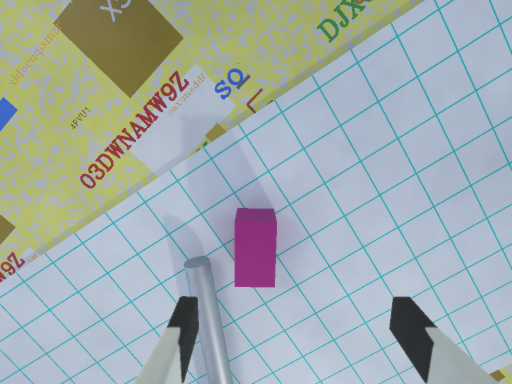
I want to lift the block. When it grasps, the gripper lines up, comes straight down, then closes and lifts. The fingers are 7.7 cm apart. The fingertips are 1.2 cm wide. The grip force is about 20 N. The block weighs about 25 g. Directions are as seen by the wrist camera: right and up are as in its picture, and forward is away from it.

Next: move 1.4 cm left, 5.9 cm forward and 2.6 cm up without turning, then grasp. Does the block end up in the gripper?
Yes.

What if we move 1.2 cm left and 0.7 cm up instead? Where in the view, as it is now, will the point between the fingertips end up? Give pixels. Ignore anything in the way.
[265, 296]

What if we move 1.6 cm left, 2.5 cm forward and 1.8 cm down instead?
[255, 329]
